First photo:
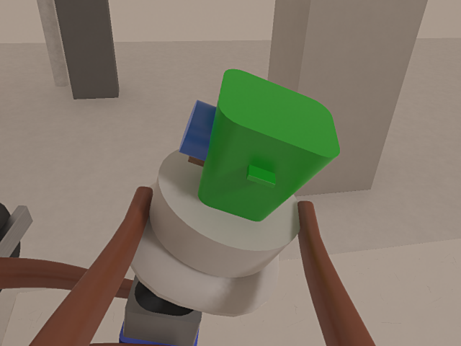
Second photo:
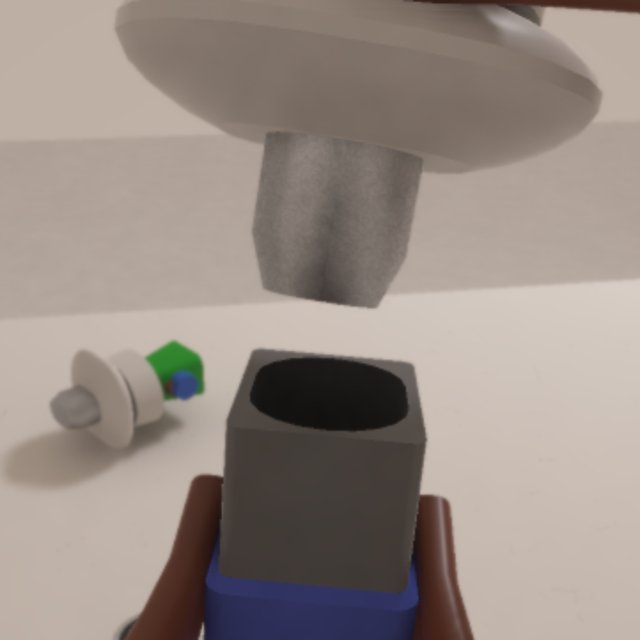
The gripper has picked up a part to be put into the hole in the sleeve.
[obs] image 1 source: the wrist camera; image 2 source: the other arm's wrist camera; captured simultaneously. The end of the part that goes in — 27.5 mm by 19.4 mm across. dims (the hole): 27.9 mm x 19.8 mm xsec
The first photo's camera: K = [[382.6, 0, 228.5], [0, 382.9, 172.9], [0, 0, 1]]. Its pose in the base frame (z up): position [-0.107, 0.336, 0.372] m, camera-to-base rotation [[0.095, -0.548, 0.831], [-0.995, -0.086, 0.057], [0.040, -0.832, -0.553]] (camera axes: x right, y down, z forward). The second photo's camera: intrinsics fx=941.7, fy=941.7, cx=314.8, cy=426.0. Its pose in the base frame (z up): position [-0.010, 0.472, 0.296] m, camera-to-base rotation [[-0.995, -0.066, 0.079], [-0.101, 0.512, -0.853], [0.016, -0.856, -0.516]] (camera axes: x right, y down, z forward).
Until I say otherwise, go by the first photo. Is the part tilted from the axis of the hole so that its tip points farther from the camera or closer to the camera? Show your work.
Tip at [185, 275]
50 mm back along its center line: [230, 198]
If it were straight, that would be at [206, 184]
The difference has a component of 7.2 px closer to the camera
At about 1.91 px/mm, that's 7.2 / 1.91 = 3.8 mm
Its tail end leans asin(3.8 / 50) = 4° that way, so its tip points farther from the camera
Answer: Farther

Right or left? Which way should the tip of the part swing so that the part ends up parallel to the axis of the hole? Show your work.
Tip at [185, 275]
50 mm back along its center line: [230, 198]
If it were straight, that would be at [206, 184]
The difference has a component of 25.6 px right
At about 2.98 px/mm, that's 25.6 / 2.98 = 8.6 mm
Its tail end leans asin(8.6 / 50) = 10° that way, so its tip points left
Answer: Right

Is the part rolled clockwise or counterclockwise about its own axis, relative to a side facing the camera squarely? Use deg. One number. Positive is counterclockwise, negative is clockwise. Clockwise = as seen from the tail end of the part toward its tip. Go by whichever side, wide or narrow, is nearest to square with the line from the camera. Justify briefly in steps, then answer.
Across its tip, its midline runs from [162, 269] to [209, 282]
Square to the camera, that would run from [164, 263] to [207, 288]
So it's rolled about 17° counterclockwise
Answer: 17

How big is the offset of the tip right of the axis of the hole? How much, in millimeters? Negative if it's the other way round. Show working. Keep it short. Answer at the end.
Tip at [185, 275], hole at [167, 293]
Gap along the axis ≈ 10.7 mm
Pushed straight in, it lands at [182, 291]
Its miss has a component of 13.9 px right
Scale that way ≈ 2.34 px/mm
Offset = 13.9 / 2.34 = 5.9 mm
Answer: 5.9

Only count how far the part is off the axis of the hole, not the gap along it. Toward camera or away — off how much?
2.4 mm away from the camera.

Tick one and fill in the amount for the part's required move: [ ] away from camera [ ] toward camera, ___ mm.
Toward camera, 2.4 mm
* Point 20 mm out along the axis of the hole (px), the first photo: [173, 263]
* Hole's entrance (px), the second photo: [330, 390]
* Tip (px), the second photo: [320, 296]
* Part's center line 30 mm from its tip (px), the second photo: [360, 54]
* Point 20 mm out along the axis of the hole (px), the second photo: [344, 233]
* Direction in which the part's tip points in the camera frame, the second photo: [-0.16, 0.97, 0.20]
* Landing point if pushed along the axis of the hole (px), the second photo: [314, 374]

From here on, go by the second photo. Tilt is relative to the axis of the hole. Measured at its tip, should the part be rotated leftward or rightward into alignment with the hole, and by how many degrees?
Rightward, 5°

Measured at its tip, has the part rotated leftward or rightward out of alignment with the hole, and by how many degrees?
Leftward, 5°
